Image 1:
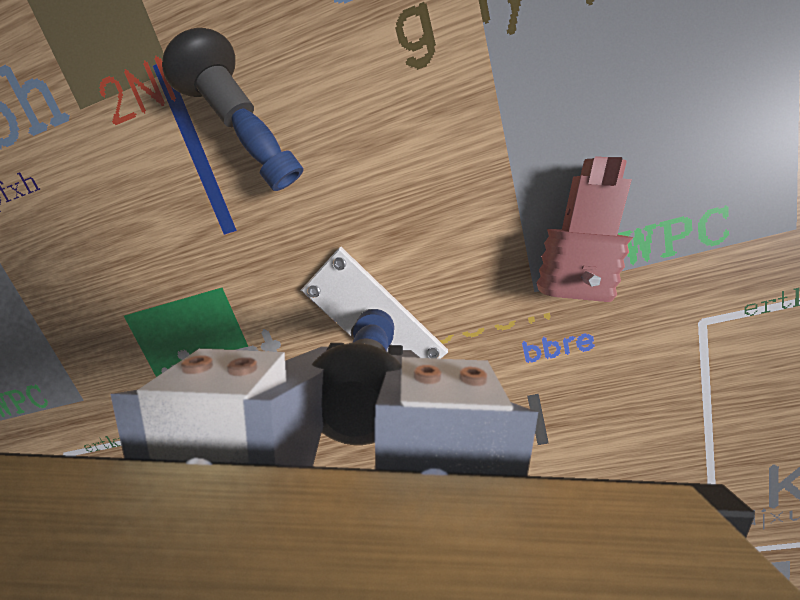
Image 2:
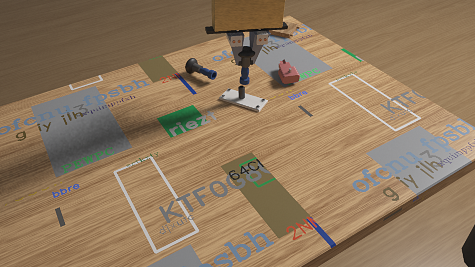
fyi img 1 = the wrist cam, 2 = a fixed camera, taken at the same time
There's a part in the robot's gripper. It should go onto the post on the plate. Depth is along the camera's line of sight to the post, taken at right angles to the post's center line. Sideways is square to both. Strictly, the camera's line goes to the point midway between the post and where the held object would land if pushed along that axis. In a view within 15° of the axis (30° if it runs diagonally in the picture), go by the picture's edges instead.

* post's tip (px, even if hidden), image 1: (361, 335)
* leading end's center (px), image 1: (375, 327)
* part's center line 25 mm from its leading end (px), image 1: (369, 350)
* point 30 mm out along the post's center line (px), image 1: (344, 367)
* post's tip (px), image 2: (241, 86)
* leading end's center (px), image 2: (244, 82)
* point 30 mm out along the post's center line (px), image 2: (240, 71)
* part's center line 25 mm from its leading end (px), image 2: (245, 69)
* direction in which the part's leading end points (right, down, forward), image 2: [-0.04, 0.78, 0.63]
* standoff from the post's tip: 3 mm
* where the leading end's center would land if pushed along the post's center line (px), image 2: (244, 84)
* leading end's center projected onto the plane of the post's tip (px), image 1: (376, 324)

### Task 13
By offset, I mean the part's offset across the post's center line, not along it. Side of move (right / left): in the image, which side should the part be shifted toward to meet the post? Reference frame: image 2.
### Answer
Left

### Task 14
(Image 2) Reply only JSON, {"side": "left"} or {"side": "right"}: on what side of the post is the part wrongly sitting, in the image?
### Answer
{"side": "right"}

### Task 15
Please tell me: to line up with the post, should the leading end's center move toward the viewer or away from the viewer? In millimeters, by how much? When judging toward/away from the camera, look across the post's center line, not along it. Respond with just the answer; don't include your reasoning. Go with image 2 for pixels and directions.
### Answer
7 mm toward

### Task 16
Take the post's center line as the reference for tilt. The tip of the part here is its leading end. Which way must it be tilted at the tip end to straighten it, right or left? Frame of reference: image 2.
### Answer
right

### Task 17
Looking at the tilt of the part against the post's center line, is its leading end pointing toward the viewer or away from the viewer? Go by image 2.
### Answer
toward

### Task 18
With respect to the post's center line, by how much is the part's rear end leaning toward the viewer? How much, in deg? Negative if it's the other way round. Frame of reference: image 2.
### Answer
-3
